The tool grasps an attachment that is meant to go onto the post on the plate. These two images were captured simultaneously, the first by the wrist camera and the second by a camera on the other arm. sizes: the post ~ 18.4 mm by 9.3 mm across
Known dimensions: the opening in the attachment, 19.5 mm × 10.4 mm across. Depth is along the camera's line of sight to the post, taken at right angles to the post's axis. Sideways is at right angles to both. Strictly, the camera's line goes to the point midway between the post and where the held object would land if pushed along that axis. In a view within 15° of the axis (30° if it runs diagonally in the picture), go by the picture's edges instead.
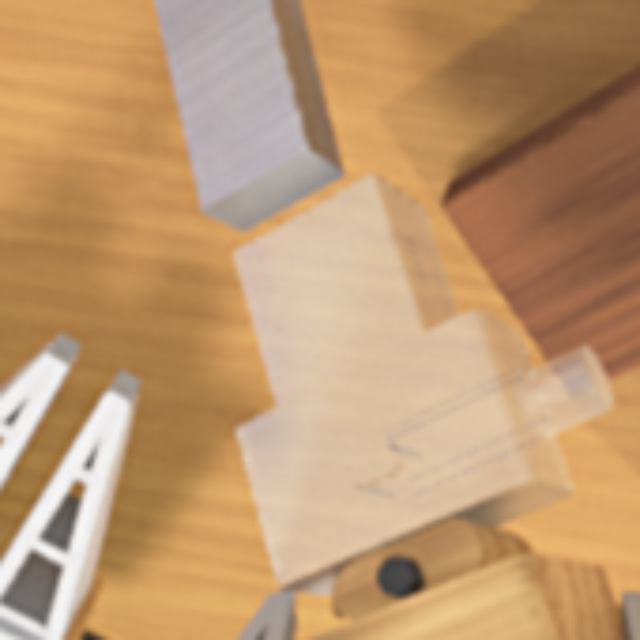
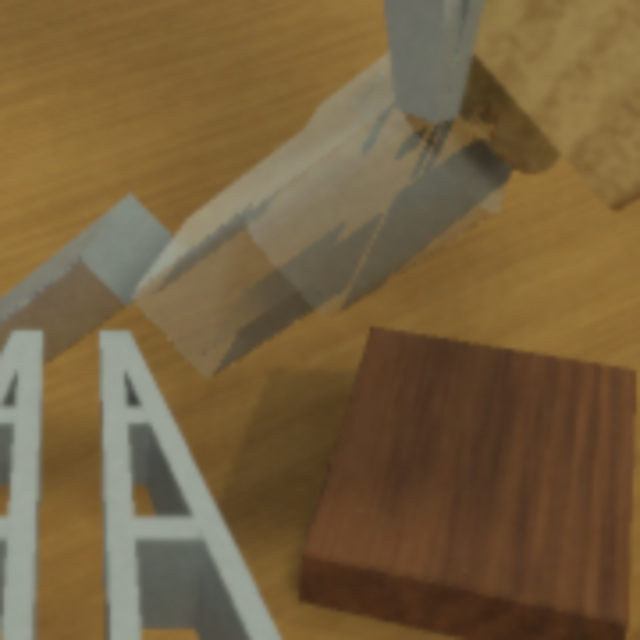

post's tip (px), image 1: [273, 193]
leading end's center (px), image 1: [330, 230]
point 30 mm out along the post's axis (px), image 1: [323, 397]
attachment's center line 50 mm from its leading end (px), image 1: [429, 555]
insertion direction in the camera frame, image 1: [-0.25, -0.95, 0.19]
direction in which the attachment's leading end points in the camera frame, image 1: [-0.29, -0.93, 0.21]
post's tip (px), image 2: [128, 247]
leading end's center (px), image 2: [197, 295]
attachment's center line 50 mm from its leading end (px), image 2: [489, 87]
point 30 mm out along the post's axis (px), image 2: [281, 130]
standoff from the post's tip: 2.2 mm
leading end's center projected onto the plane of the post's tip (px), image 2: [187, 303]
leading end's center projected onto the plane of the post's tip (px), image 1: [326, 217]

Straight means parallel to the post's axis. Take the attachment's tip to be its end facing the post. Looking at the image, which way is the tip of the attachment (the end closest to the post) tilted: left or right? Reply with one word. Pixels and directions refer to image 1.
left

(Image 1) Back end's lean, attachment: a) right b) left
a

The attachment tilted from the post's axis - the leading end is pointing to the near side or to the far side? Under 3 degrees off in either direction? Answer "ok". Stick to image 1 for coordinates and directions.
ok

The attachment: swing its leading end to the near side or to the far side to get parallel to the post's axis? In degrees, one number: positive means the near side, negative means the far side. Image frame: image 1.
1.3

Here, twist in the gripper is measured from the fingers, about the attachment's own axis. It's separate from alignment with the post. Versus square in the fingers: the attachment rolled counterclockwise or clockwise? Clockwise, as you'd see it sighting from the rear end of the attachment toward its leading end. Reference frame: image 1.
counterclockwise

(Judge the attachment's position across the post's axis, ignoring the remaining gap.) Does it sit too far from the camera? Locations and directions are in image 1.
Yes.

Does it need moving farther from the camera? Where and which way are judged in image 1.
No.

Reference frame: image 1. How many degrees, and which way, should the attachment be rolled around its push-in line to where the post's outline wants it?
2.1° counterclockwise.

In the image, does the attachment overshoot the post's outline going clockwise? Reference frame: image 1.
Yes.
